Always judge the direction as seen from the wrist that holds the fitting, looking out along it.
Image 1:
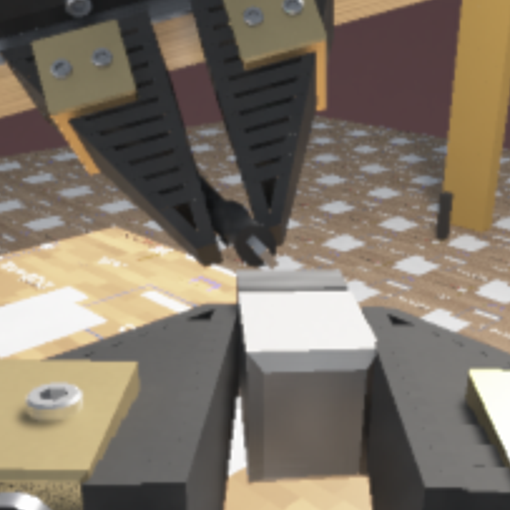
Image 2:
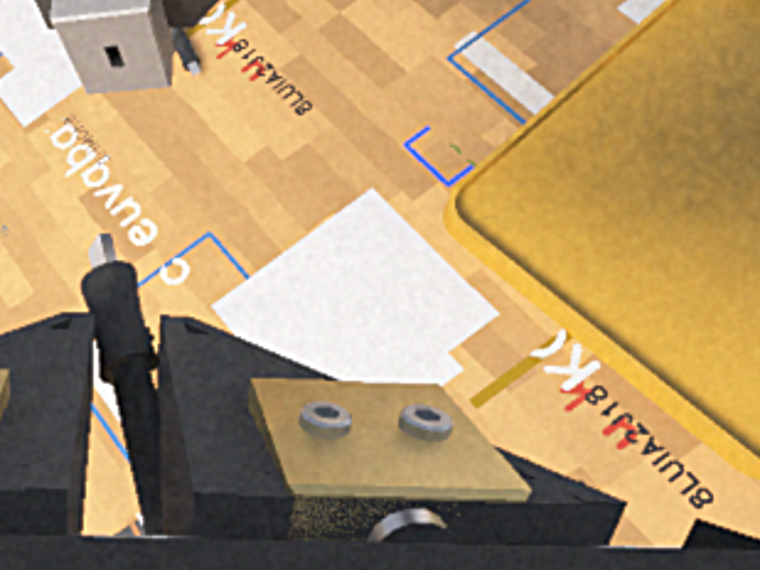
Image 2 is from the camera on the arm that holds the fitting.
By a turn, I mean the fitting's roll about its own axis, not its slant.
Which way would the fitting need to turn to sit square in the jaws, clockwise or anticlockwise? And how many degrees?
anticlockwise, 22°

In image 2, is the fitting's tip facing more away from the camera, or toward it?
away
